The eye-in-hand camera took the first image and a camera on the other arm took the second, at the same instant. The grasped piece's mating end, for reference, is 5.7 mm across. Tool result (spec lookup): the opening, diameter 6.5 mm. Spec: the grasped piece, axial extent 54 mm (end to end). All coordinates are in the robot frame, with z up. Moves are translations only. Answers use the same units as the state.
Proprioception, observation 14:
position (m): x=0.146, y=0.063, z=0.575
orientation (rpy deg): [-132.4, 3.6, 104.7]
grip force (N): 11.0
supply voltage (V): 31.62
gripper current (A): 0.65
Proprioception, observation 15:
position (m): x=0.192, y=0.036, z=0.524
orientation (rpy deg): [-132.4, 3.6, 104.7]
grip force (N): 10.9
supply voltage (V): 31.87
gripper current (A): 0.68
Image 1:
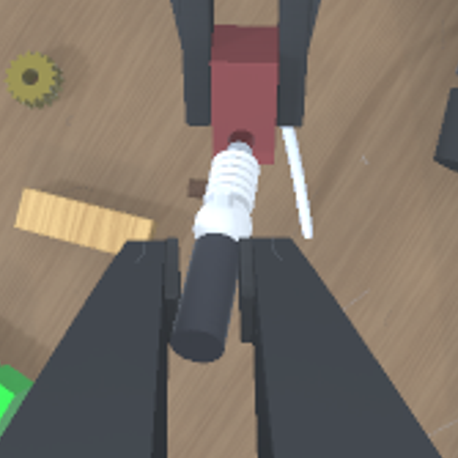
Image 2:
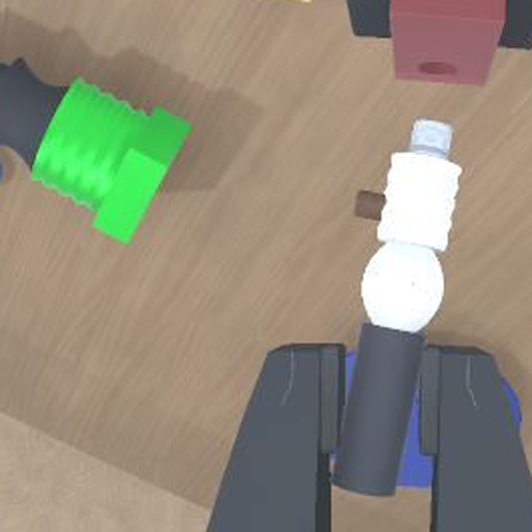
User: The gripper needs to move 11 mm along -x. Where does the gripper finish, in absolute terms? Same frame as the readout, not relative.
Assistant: x=0.181, y=0.036, z=0.524
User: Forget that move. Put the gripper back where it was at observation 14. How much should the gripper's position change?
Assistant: x=-0.046, y=0.027, z=0.051
